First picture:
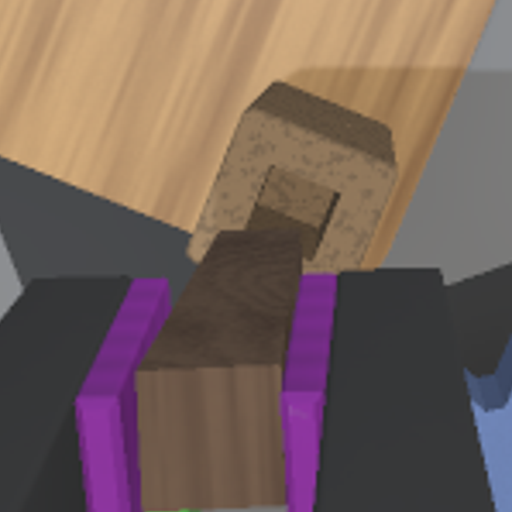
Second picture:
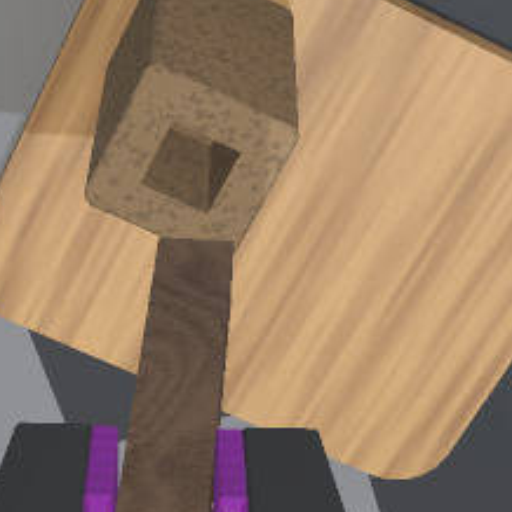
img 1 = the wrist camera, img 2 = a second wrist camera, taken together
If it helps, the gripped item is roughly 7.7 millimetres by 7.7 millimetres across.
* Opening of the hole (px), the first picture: (291,213)
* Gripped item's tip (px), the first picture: (261,270)
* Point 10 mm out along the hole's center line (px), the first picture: (286,231)
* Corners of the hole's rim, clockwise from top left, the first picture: (271,164), (341,193), (312,262), (242,233)
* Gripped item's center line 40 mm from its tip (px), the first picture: (226,387)
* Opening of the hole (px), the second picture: (190,168)
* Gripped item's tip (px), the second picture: (195,271)
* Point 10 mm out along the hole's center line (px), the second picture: (187,205)
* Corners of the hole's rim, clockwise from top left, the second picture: (172,120), (241,152), (207,214), (139,183)
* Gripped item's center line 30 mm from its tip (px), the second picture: (174,438)
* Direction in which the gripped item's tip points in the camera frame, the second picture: [0.07, -0.60, 0.79]
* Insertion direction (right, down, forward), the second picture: [0.04, -0.56, 0.83]
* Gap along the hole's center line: 2.63 cm
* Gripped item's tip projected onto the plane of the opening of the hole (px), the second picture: (201,165)
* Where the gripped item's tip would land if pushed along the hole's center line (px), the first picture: (281,216)
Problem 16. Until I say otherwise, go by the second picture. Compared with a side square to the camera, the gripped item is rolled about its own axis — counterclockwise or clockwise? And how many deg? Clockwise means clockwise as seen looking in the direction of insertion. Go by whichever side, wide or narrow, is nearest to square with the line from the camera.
Counterclockwise, 5°
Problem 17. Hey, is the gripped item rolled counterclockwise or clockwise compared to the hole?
Counterclockwise
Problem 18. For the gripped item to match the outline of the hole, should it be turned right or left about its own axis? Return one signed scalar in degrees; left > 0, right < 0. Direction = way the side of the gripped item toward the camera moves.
-24
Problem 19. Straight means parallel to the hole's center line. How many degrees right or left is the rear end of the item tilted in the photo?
2° left.
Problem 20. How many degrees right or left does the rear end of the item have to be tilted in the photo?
2° right.
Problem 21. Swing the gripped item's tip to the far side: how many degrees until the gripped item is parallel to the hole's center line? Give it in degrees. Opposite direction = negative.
3
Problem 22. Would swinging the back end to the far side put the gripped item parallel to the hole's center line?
No
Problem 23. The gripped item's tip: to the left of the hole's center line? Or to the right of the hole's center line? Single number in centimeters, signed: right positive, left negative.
0.13
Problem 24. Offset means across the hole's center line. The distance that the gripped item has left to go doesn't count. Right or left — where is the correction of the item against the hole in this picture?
Left
